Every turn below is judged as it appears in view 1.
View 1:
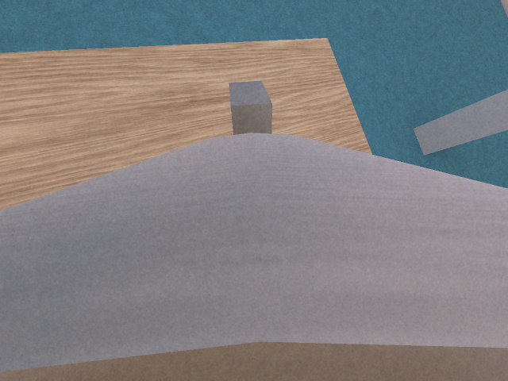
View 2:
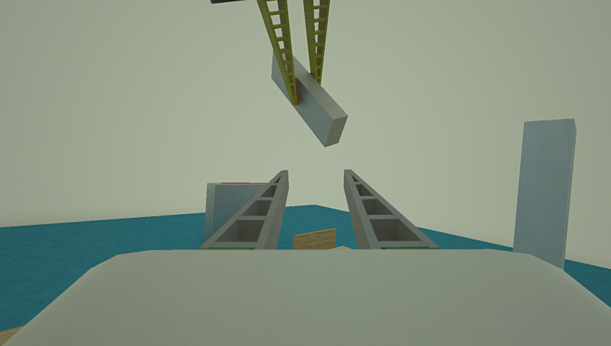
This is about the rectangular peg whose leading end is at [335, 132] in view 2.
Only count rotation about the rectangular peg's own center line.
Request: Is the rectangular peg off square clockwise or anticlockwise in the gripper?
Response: anticlockwise

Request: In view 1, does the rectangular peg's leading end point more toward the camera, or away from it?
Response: away
